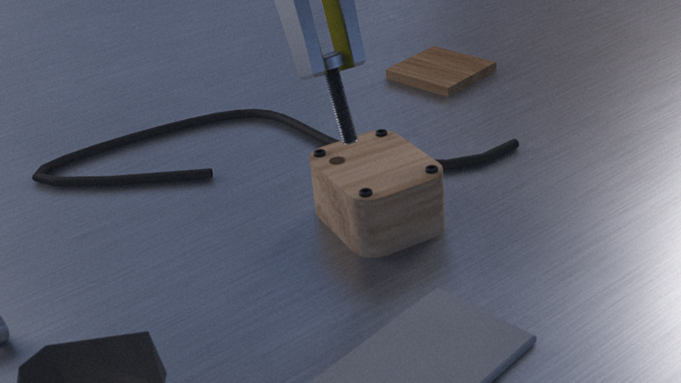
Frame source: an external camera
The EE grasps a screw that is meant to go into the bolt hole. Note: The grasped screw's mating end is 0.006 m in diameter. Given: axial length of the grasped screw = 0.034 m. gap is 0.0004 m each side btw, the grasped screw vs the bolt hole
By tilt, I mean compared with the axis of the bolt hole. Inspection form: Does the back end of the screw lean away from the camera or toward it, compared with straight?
The back end leans 12° away from the camera.

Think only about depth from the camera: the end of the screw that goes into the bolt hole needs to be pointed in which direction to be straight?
Away from the camera

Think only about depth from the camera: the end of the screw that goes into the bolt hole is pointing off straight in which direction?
Toward the camera

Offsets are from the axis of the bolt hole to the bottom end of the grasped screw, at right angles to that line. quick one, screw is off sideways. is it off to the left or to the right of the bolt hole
to the right

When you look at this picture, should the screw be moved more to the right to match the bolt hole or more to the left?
left

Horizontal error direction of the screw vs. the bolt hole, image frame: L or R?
R

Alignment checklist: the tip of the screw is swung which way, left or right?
right

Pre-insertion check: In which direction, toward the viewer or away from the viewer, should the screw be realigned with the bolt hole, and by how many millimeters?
Away from the viewer, 9.4 mm
